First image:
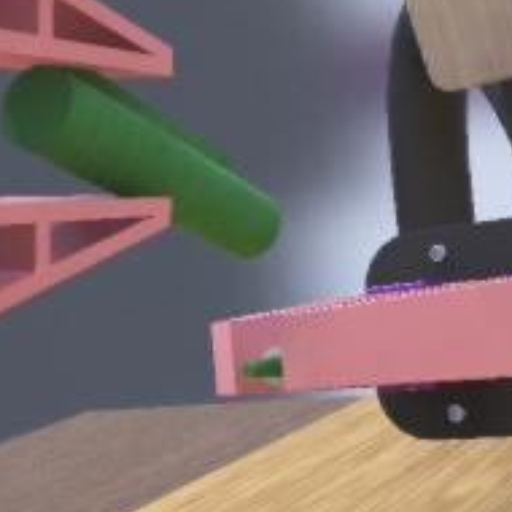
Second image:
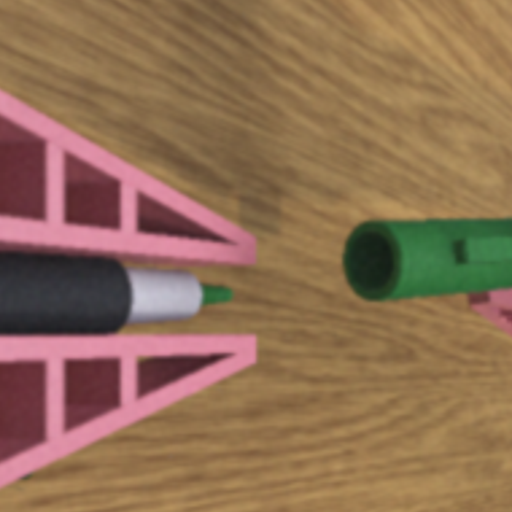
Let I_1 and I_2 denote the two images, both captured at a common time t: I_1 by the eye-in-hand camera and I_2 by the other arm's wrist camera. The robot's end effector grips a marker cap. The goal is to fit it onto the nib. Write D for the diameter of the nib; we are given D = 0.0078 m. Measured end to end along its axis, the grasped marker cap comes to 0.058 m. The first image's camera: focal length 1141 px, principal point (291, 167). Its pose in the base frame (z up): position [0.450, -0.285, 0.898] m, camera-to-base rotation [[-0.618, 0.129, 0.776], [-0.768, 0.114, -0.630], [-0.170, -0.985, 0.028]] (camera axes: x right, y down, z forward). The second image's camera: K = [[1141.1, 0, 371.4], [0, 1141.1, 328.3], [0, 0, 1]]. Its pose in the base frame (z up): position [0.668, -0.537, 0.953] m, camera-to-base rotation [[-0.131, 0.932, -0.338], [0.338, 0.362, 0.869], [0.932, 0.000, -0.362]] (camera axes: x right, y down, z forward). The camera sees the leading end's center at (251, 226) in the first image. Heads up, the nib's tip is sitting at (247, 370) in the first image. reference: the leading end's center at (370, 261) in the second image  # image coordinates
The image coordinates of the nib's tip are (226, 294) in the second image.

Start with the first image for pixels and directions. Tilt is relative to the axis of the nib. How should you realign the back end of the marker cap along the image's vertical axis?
Tilt it down
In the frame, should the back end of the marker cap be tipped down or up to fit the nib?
down
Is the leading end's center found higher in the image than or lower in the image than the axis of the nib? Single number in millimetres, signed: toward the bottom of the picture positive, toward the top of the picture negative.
-24
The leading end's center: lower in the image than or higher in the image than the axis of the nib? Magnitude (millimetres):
24 mm higher
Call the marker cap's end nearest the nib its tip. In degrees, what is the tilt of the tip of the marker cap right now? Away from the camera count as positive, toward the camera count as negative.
+2°
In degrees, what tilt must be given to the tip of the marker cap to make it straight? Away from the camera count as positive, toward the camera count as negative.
-2°
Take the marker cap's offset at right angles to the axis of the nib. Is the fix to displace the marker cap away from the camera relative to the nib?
Yes
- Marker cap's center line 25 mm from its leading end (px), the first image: (172, 181)
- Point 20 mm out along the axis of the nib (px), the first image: (180, 380)
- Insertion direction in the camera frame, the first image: [0.48, 0.09, 0.87]
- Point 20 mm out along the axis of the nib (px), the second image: (299, 293)
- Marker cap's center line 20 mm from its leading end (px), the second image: (458, 256)
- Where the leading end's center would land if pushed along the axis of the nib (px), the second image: (365, 261)
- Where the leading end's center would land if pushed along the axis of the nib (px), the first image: (255, 226)
